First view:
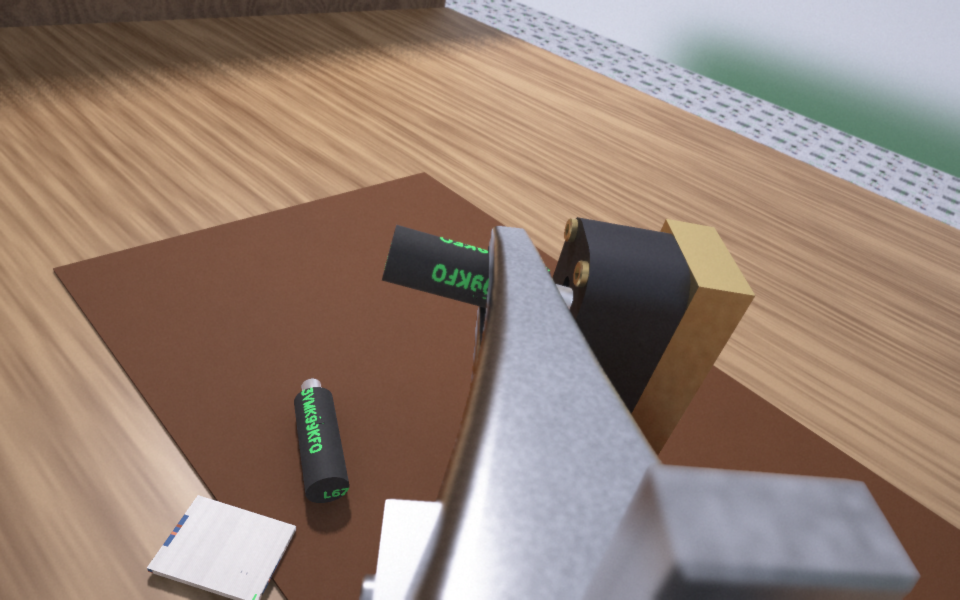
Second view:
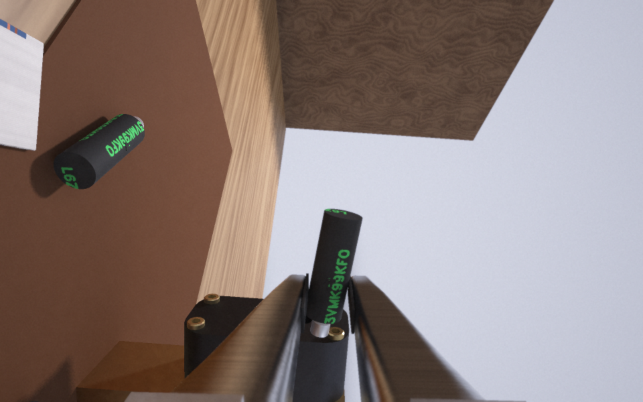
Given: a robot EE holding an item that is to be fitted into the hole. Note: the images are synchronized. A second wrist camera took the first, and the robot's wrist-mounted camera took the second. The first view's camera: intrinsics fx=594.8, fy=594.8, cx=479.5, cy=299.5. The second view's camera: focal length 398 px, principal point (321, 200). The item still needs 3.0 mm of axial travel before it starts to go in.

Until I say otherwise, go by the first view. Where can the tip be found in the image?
(567, 301)
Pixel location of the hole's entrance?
(565, 288)
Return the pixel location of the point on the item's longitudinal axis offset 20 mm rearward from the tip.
(491, 280)
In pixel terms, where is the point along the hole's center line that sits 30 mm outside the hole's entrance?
(457, 271)
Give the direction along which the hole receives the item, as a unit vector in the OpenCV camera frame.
[0.98, 0.15, 0.12]
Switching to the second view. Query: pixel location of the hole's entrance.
(303, 319)
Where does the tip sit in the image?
(319, 332)
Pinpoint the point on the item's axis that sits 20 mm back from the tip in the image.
(329, 281)
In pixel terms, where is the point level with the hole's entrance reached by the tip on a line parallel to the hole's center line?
(318, 340)
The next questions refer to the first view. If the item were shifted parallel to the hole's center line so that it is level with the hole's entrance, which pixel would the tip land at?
(579, 303)
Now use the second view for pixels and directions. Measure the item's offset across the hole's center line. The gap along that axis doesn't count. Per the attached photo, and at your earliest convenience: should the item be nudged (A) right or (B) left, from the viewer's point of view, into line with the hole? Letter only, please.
B
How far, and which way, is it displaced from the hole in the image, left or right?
6 mm right
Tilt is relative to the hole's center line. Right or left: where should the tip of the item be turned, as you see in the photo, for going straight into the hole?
right
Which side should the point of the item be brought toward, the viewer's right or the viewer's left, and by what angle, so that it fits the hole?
The viewer's right, 7°
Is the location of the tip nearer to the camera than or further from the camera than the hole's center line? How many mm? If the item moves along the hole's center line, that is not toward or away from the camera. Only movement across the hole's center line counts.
14 mm nearer
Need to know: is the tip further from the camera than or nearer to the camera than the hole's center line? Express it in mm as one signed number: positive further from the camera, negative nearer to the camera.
-14
